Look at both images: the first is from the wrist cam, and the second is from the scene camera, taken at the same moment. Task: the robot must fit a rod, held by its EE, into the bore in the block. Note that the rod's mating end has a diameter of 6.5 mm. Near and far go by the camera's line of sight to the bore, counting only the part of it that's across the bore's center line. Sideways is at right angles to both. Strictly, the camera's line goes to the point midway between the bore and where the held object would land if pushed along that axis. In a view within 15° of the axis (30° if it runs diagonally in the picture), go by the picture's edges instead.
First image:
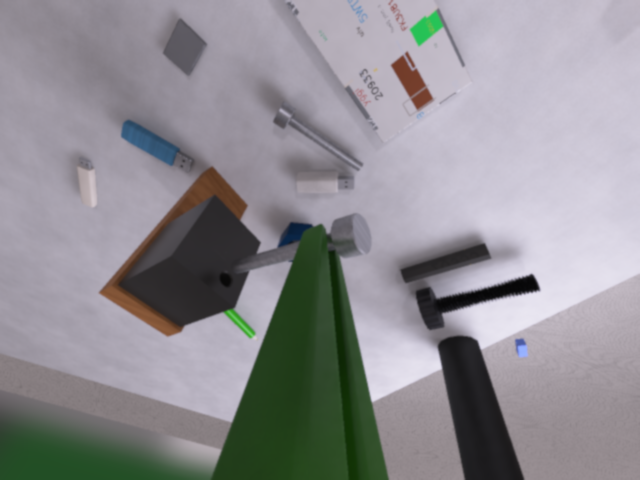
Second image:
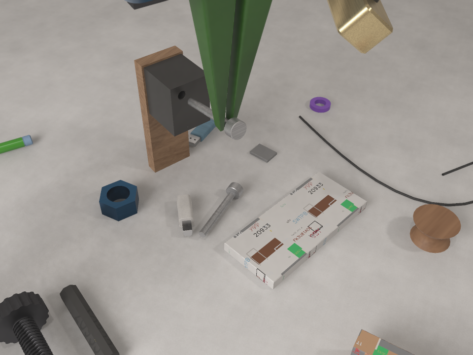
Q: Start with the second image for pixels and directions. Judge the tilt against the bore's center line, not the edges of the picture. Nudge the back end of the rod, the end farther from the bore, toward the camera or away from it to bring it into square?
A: Away from it

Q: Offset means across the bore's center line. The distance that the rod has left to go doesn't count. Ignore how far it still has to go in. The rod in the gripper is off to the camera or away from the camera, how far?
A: Away from the camera, 3.4 mm.

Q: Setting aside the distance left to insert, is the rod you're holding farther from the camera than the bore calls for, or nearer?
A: Farther

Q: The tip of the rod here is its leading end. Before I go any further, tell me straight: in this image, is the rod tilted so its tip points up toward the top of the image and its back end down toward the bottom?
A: No

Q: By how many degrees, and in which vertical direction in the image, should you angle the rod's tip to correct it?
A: 5° up
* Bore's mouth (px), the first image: (226, 279)
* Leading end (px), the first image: (237, 266)
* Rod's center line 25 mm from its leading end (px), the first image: (276, 256)
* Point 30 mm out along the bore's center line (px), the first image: (274, 258)
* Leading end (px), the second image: (191, 101)
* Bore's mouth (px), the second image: (182, 95)
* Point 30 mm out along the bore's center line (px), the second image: (203, 112)
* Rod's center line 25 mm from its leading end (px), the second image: (208, 111)
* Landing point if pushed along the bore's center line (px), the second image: (185, 96)
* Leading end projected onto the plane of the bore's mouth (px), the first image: (224, 272)

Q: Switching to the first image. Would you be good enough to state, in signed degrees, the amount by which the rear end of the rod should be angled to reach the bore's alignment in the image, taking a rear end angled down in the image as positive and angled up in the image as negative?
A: -6°

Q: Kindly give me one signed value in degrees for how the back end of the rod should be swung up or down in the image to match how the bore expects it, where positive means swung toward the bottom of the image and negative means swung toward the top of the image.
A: -6°
